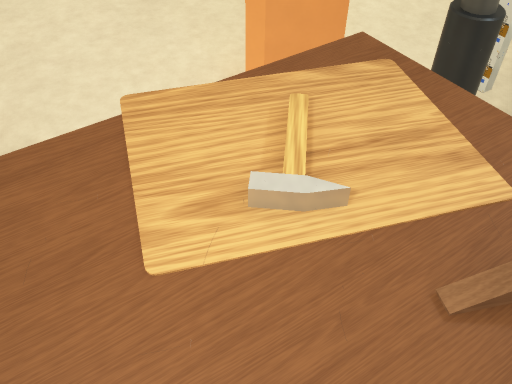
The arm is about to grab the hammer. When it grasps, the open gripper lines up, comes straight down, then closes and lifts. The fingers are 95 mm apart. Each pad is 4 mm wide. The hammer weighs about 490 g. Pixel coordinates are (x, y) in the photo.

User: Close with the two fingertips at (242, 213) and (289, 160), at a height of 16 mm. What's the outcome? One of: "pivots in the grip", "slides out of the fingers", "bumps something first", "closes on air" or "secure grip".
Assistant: bumps something first
